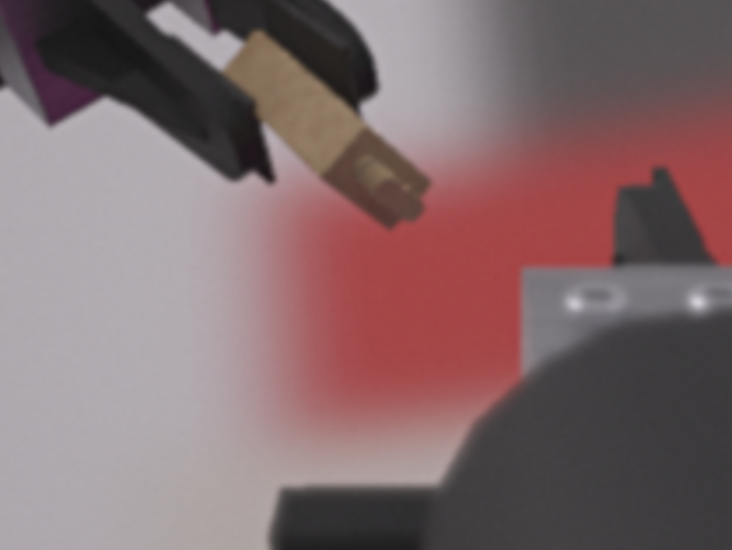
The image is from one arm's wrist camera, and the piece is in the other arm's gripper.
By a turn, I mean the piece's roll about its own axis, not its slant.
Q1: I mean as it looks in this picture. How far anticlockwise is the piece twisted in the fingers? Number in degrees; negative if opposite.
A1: 28

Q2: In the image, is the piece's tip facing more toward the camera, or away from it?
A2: Toward

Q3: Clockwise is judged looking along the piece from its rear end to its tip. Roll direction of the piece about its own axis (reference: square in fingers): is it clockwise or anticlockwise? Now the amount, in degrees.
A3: 28 deg clockwise
